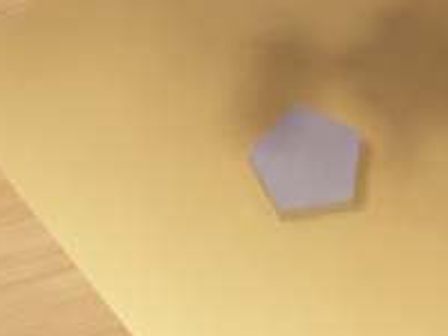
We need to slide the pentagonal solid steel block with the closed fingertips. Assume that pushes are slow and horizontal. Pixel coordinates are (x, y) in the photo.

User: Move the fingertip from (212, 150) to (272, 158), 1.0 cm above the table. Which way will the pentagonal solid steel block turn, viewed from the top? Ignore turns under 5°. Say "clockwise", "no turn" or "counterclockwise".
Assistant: no turn
